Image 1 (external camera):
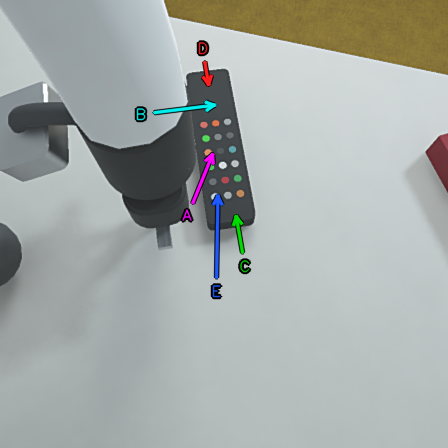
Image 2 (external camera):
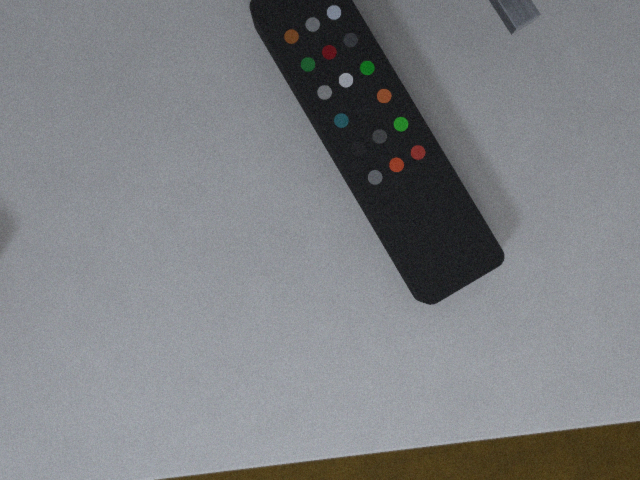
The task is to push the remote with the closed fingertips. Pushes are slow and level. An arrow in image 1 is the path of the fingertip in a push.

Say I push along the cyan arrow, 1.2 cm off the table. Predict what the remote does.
It slides, and turns clockwise by about 20° (seen from above).
